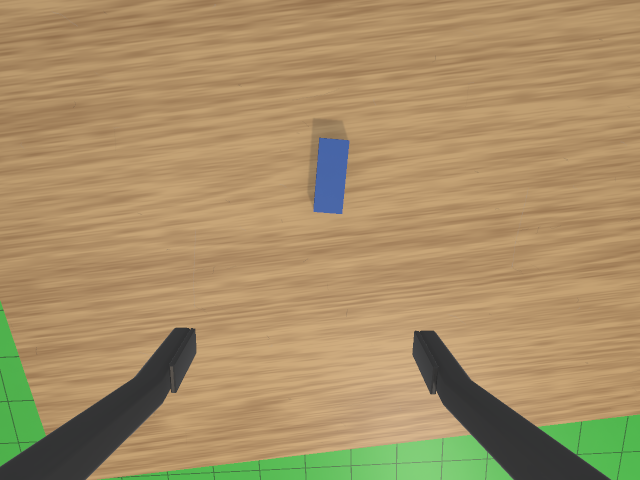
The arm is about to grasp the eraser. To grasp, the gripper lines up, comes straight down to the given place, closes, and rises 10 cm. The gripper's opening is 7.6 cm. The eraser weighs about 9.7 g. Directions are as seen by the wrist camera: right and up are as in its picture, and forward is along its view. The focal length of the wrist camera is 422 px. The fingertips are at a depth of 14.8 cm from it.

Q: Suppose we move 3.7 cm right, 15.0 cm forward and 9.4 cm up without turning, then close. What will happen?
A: It's held firmly, and lifts cleanly.

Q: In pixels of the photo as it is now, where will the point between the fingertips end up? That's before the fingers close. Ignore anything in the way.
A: (365, 157)

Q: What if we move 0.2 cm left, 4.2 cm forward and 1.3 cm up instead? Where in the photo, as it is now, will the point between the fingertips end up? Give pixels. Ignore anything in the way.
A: (305, 290)
